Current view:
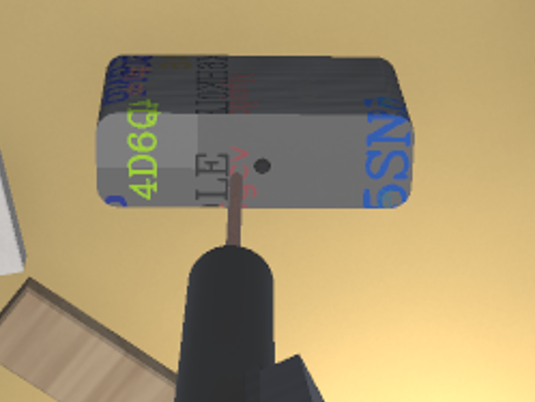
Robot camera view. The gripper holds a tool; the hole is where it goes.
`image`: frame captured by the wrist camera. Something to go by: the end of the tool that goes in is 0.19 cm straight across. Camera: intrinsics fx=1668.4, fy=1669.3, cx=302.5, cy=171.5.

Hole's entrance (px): [262, 166]
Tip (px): [236, 172]
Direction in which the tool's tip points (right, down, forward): [-0.02, -0.34, 0.94]
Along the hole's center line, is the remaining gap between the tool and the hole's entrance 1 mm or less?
No
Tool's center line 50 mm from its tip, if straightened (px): [244, 334]
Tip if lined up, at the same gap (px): [265, 209]
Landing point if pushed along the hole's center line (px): [235, 130]
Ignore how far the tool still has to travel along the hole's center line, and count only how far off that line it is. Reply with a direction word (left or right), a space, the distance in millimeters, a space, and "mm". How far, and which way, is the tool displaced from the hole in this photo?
left 3.9 mm
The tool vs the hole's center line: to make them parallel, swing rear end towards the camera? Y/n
No
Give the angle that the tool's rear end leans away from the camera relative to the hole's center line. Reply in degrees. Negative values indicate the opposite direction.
-3
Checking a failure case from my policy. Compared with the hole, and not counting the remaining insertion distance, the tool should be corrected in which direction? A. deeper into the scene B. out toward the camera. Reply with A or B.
A
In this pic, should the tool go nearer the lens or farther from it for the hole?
Farther
